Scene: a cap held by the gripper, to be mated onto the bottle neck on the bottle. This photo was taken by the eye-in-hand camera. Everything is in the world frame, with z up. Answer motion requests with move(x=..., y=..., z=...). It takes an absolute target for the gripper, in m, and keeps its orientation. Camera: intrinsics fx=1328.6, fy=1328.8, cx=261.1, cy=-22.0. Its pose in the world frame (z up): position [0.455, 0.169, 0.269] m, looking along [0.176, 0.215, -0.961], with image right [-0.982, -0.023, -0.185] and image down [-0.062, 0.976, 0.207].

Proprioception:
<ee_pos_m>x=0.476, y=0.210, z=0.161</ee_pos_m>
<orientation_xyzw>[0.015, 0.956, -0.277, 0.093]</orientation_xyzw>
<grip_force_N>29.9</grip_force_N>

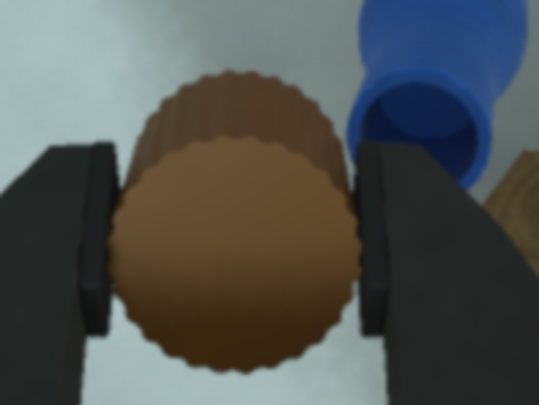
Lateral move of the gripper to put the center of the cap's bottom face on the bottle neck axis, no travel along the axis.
move(x=0.460, y=0.209, z=0.161)
